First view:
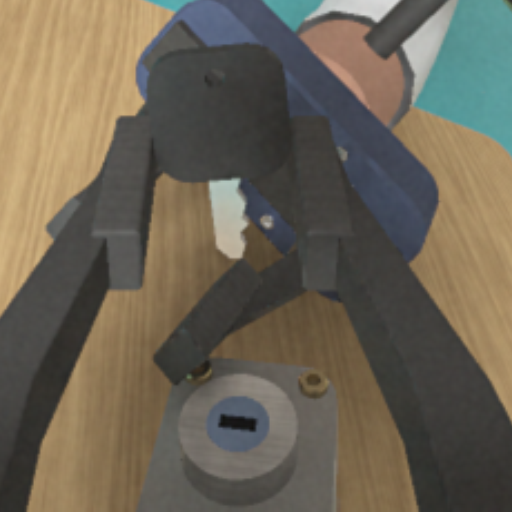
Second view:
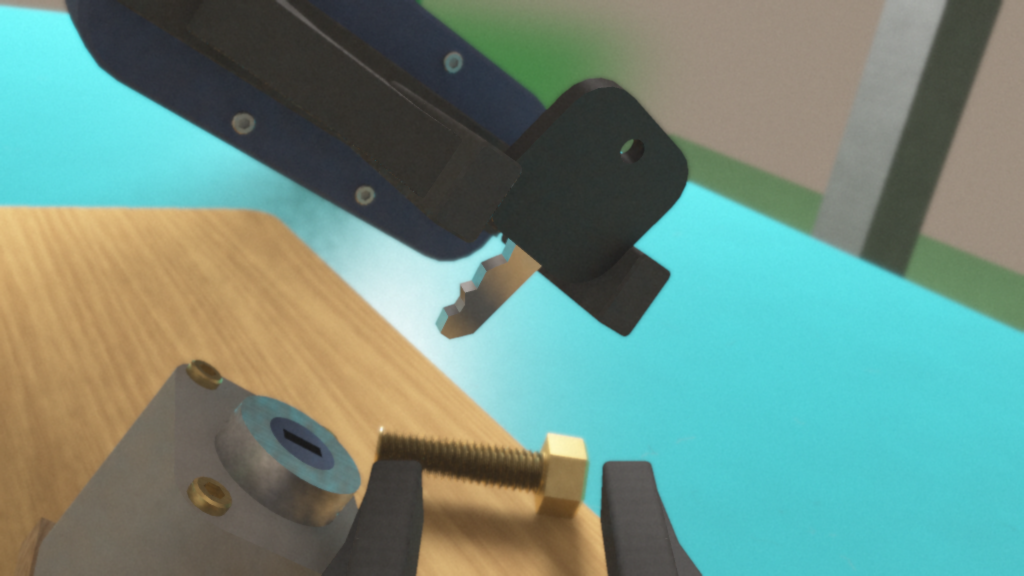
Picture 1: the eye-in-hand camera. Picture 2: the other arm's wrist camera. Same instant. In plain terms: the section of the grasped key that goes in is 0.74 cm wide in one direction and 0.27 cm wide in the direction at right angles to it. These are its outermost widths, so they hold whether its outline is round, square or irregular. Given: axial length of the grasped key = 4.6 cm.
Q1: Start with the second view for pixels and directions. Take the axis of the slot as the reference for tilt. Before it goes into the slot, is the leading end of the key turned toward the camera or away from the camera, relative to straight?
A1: away

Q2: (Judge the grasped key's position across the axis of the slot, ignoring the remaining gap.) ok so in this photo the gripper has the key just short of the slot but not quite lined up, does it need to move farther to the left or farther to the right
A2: farther to the left

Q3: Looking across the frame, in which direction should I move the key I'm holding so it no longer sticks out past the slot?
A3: To the left.

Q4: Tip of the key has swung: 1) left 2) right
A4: 1

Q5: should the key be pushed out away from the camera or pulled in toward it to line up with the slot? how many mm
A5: pushed out away from the camera, 11 mm

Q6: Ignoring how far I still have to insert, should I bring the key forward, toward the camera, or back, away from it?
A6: I should bring it back.
